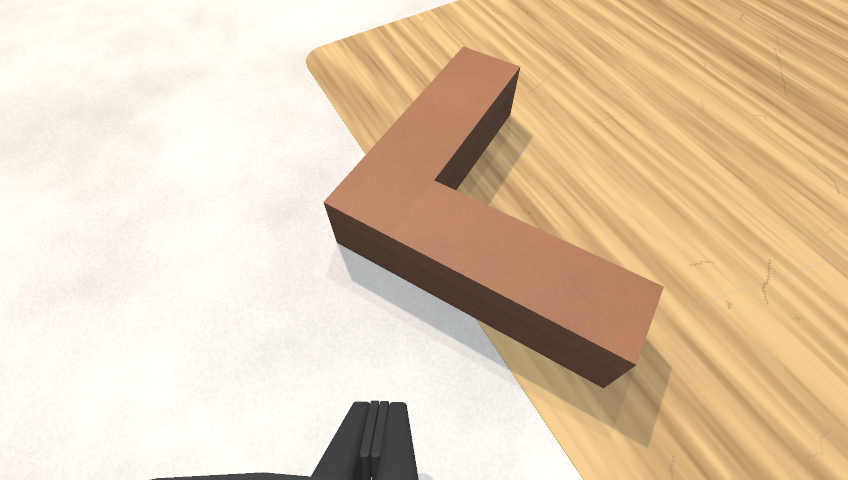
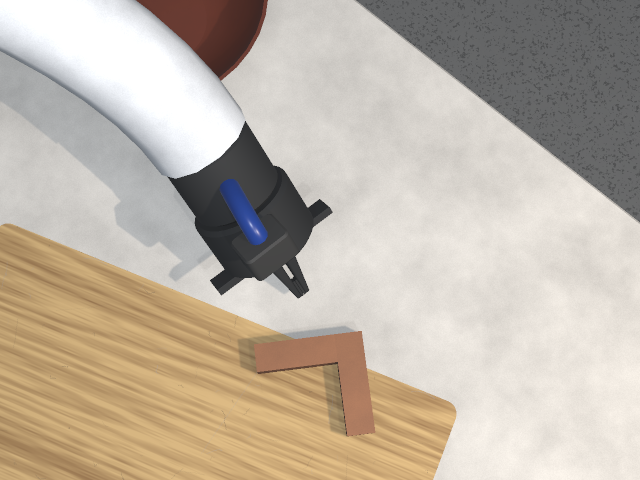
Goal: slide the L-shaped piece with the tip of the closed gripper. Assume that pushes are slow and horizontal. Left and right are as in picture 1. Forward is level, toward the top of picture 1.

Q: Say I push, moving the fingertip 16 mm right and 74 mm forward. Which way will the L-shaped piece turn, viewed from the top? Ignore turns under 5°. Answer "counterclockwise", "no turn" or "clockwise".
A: clockwise

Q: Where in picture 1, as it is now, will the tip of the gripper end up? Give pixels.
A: [445, 149]

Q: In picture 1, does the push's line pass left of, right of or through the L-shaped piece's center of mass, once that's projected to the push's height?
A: Left of it
